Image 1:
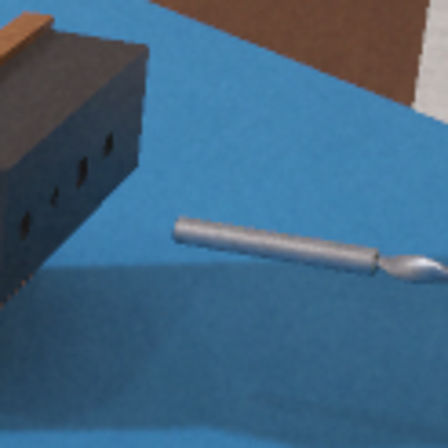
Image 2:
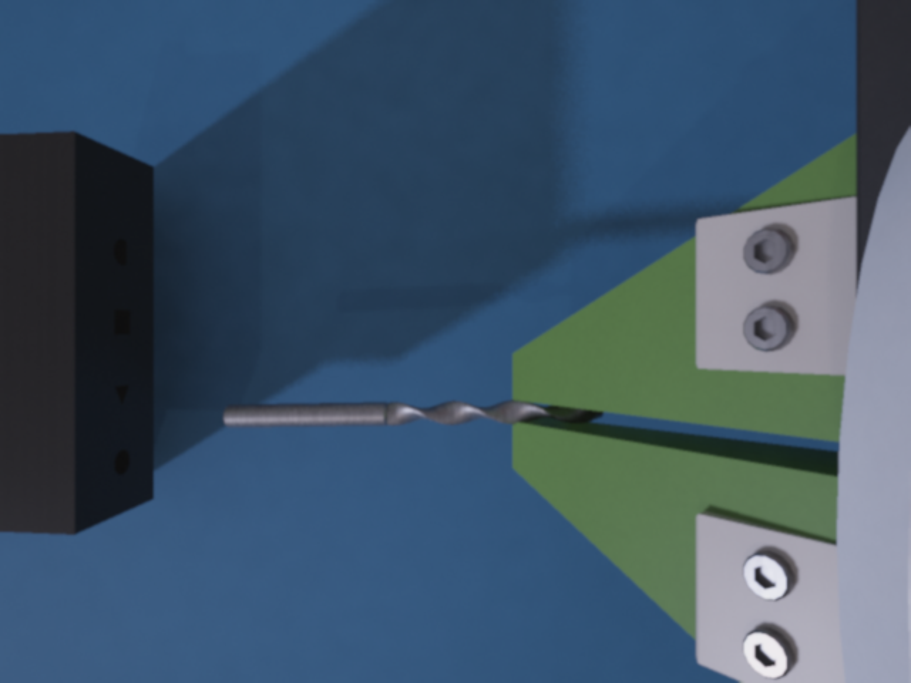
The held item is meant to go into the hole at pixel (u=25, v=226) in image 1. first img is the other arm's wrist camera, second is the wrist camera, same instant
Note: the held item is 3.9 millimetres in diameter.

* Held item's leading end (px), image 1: (176, 229)
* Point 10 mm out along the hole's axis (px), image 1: (92, 240)
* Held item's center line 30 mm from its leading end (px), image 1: (395, 266)
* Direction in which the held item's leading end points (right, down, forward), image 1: [-0.89, -0.17, 0.41]
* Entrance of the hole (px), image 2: (122, 462)
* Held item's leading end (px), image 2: (227, 416)
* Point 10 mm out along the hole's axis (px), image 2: (176, 463)
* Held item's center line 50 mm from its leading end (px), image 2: (527, 411)
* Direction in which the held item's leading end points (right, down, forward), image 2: [-0.99, 0.03, 0.14]
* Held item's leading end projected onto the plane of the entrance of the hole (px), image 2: (120, 414)
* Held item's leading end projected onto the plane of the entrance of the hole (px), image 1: (46, 203)

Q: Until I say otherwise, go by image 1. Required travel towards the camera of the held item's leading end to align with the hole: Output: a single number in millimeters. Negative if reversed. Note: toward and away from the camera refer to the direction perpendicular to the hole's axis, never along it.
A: 7.4

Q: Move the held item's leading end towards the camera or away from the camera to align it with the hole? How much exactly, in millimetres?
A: Towards, 7.4 mm

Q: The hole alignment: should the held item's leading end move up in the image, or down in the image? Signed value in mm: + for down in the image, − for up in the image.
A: 3.8

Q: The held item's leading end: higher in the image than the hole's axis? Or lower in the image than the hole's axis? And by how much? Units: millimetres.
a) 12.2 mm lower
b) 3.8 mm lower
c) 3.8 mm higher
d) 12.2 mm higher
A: c

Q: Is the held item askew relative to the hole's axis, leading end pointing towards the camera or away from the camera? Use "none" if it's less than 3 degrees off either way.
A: none
